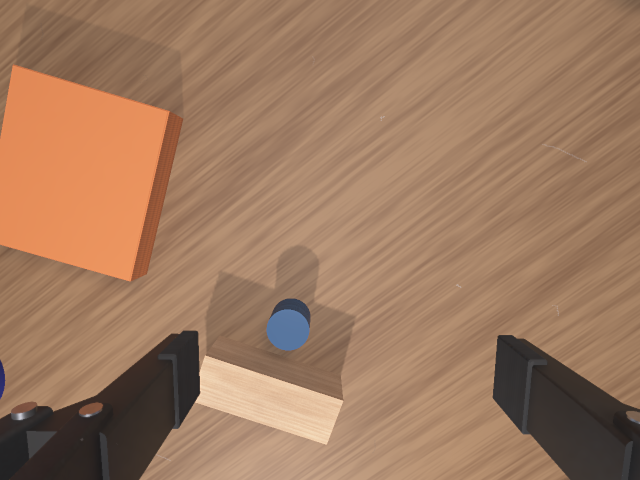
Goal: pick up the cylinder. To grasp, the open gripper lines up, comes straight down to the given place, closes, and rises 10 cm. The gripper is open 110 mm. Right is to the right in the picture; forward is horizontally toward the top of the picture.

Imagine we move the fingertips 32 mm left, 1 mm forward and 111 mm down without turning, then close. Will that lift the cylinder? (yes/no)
no

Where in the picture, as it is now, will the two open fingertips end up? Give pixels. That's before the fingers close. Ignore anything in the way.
[209, 285] and [369, 287]

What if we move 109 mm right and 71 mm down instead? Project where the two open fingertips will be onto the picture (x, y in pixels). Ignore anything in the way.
[432, 304] and [624, 307]

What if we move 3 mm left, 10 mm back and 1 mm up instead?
[191, 389] and [485, 393]

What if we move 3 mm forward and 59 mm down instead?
[237, 304] and [441, 307]

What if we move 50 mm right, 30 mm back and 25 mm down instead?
[331, 398] and [573, 402]

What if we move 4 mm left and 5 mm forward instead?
[187, 348] and [483, 353]

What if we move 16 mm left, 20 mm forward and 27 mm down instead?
[181, 290] and [430, 293]

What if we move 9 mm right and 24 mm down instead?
[237, 337] and [487, 340]
